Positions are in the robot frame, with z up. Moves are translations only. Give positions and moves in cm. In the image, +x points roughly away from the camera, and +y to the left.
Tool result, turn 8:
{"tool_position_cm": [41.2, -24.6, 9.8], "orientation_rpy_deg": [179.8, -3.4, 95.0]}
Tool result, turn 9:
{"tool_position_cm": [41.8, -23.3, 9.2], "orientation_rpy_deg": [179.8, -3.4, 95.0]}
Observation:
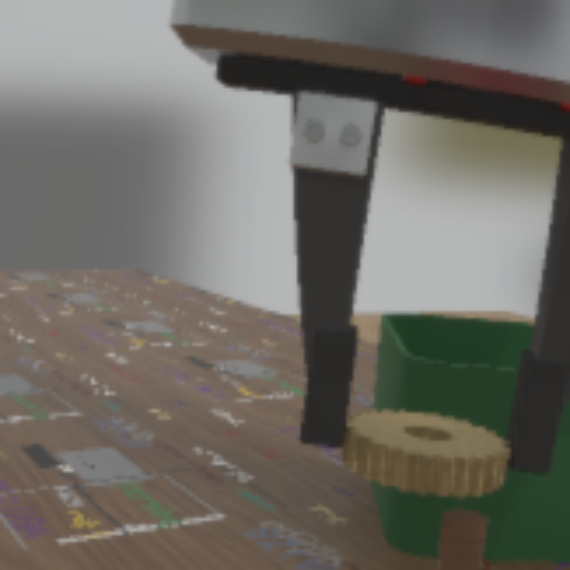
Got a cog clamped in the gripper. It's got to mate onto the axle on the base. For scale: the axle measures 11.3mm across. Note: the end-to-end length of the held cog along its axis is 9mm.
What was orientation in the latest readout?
[179.8, -3.4, 95.0]

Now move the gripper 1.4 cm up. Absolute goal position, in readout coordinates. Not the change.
[41.8, -23.3, 10.6]
